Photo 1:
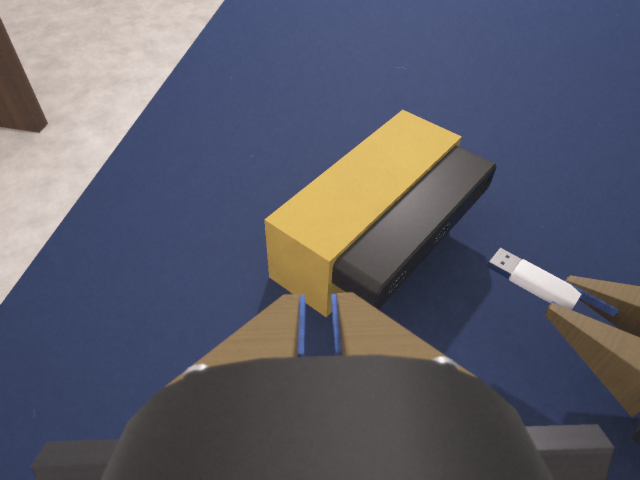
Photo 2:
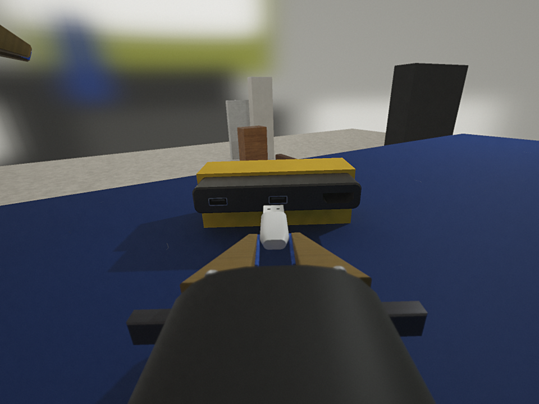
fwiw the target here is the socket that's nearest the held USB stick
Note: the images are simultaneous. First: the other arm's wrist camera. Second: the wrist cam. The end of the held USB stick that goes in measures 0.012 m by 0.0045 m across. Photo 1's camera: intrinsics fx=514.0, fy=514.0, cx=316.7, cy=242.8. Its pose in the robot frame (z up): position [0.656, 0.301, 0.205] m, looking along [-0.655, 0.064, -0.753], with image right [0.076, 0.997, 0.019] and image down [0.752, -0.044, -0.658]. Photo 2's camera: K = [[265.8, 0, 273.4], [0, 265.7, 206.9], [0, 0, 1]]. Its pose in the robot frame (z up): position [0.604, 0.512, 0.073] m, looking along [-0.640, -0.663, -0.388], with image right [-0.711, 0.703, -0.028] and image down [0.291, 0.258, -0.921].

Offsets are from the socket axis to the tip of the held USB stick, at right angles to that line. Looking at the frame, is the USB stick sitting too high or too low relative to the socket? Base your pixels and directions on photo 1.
Too high
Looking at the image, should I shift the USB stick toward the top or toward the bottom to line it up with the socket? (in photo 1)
Shift it toward the bottom of the image.
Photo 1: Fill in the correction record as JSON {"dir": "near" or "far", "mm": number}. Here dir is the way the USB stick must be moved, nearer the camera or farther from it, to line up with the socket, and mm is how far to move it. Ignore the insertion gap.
{"dir": "far", "mm": 7}
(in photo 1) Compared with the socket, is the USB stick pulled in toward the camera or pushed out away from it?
Pulled in
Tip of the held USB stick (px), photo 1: (493, 257)
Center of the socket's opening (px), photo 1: (442, 232)
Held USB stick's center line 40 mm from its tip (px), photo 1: (571, 300)
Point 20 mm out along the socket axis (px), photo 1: (476, 251)
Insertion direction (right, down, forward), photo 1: [-0.77, -0.49, 0.41]
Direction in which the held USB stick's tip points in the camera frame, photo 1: [-0.77, -0.49, 0.41]
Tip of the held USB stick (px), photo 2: (273, 208)
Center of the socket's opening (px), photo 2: (278, 199)
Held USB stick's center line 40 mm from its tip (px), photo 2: (274, 242)
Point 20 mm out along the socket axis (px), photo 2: (278, 211)
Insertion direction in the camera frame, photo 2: [-0.01, -0.39, 0.92]
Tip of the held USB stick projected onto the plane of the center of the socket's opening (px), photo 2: (273, 192)
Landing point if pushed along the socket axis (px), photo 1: (441, 228)
